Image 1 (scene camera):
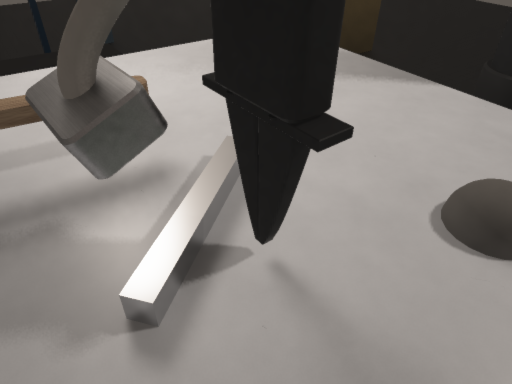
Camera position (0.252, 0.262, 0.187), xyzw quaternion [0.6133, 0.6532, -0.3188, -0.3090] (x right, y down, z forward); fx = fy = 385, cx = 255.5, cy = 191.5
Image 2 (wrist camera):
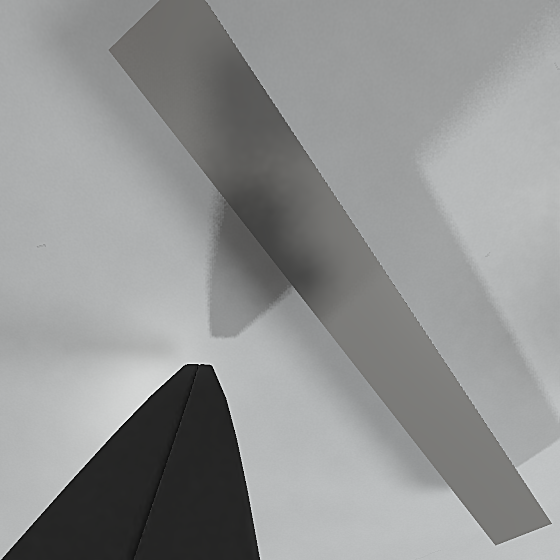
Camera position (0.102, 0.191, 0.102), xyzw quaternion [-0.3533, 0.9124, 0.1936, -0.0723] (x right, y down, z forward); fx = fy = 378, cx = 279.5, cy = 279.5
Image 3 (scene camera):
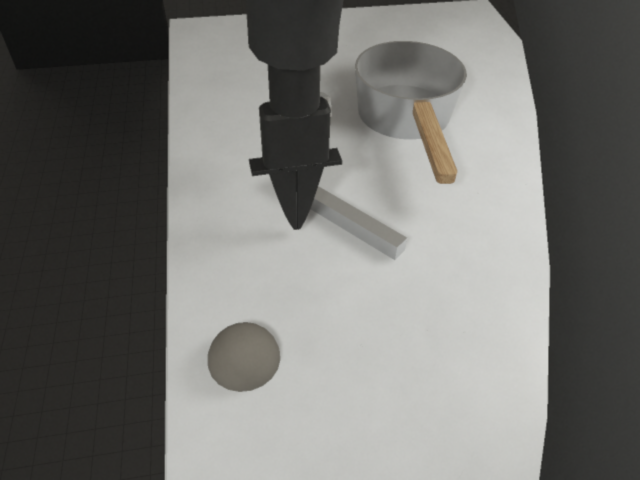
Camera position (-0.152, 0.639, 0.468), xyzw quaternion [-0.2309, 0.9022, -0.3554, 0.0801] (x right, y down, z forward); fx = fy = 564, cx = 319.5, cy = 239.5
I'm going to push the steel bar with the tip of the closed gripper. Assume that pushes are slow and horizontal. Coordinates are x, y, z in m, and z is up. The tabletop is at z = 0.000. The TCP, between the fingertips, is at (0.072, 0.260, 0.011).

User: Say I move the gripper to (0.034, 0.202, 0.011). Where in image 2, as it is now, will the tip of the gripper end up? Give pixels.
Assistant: (435, 325)

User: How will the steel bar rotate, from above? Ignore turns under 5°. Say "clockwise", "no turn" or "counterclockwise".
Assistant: no turn

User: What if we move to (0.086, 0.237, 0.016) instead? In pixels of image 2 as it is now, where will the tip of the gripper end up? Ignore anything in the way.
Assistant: (206, 303)

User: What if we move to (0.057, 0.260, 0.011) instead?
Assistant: (240, 401)

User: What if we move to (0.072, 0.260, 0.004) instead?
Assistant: (204, 361)
